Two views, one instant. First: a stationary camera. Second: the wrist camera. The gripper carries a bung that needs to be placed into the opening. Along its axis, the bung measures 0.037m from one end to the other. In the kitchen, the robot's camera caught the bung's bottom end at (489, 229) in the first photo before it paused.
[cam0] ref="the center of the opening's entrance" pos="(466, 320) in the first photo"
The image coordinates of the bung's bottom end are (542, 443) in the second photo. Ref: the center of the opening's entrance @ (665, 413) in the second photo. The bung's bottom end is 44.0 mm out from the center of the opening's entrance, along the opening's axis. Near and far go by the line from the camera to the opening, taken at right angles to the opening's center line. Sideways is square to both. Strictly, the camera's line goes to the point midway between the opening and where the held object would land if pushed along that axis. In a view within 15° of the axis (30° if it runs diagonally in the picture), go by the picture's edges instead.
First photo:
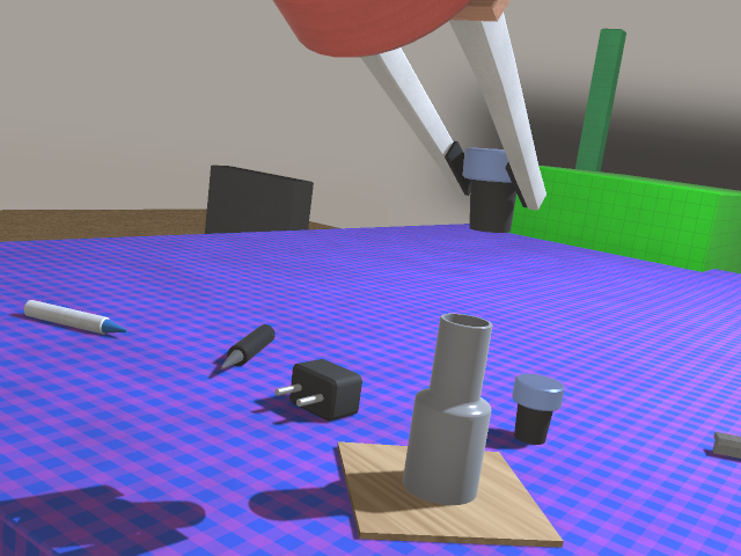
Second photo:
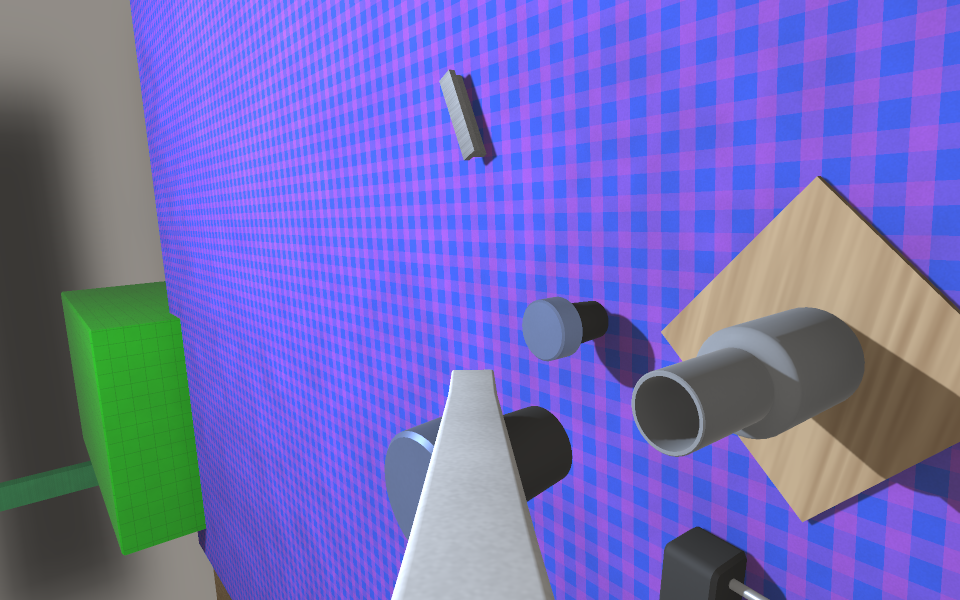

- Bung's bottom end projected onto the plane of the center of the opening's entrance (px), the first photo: (474, 320)
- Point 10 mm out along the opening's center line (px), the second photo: (643, 422)
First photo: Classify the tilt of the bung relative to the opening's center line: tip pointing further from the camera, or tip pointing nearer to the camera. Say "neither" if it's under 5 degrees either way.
neither
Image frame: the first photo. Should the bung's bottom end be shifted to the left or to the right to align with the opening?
Left
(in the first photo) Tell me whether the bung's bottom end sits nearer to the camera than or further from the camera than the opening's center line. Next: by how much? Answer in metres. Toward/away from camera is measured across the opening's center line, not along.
0.0019 m further
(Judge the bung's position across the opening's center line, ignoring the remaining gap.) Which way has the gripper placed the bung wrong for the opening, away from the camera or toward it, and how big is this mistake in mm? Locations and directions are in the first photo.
Away from the camera, 1.9 mm.
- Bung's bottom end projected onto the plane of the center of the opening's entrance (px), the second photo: (655, 402)
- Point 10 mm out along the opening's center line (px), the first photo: (469, 299)
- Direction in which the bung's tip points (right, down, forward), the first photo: [-0.06, 0.98, 0.20]
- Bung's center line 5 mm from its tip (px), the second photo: (528, 450)
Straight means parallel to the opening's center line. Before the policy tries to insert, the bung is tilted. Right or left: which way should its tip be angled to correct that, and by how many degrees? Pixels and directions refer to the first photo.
Left, 3.7 degrees
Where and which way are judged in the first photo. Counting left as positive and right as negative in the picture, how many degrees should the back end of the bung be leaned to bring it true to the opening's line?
-3.7°
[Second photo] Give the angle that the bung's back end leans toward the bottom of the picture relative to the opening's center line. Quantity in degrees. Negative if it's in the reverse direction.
3.8
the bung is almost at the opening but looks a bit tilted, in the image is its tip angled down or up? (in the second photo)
its tip is angled up.
